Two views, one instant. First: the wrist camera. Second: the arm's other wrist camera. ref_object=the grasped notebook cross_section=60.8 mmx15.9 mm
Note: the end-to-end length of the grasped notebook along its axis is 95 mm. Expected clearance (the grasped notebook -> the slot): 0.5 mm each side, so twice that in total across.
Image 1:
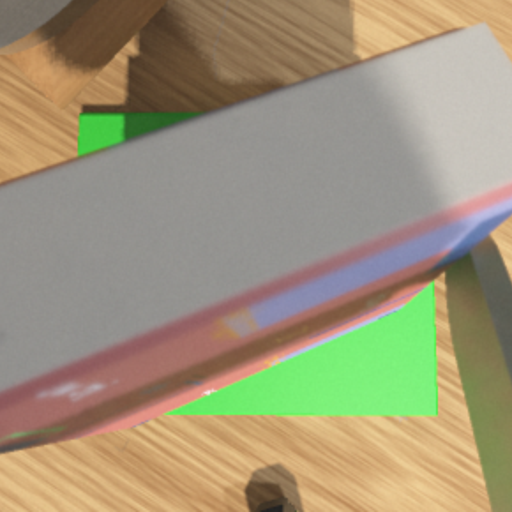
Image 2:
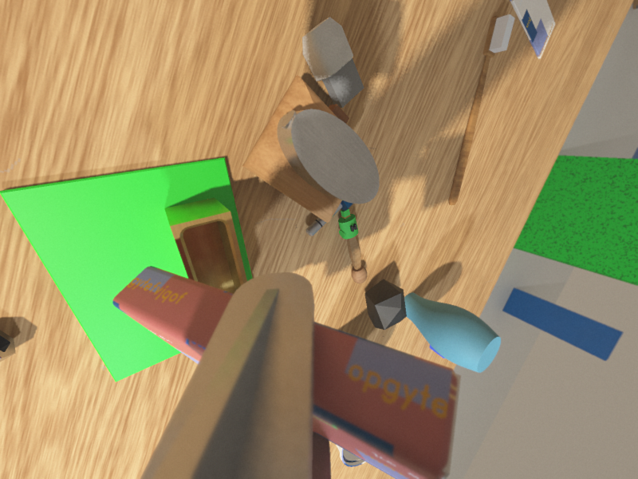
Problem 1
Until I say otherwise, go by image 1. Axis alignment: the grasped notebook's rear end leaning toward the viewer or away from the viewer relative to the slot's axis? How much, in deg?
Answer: toward, 28°

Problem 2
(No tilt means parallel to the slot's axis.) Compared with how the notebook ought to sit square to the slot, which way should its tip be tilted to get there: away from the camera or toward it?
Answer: Toward it

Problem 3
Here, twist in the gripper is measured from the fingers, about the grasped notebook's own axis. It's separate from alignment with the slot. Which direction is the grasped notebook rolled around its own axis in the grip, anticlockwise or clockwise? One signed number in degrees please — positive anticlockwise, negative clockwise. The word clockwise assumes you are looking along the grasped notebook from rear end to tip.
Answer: 20

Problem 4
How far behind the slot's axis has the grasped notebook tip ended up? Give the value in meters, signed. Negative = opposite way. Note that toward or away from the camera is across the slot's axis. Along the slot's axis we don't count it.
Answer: 0.0169

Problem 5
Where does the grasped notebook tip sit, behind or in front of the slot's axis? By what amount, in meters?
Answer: behind, 0.0169 m

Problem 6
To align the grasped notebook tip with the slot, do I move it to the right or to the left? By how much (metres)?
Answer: left, 0.0088 m

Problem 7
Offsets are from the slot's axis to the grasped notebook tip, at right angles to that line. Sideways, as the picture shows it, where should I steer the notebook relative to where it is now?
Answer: Further left

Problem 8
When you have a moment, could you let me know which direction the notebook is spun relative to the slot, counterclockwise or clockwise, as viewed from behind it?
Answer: Counterclockwise
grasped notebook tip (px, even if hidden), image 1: (260, 324)
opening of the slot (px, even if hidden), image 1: (245, 220)
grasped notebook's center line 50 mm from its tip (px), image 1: (241, 290)
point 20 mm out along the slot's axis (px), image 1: (235, 249)
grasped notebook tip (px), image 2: (183, 325)
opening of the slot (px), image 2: (222, 288)
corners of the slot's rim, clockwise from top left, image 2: (181, 231), (224, 220), (253, 331), (220, 347)
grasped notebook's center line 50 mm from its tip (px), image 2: (284, 374)
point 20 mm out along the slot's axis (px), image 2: (234, 311)
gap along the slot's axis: 0.0096 m
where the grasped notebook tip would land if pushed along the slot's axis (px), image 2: (181, 313)
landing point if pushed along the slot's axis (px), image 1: (264, 304)

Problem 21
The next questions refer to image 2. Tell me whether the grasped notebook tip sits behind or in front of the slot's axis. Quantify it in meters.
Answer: behind, 0.0041 m

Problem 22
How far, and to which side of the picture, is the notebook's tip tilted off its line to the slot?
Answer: 28° to the left
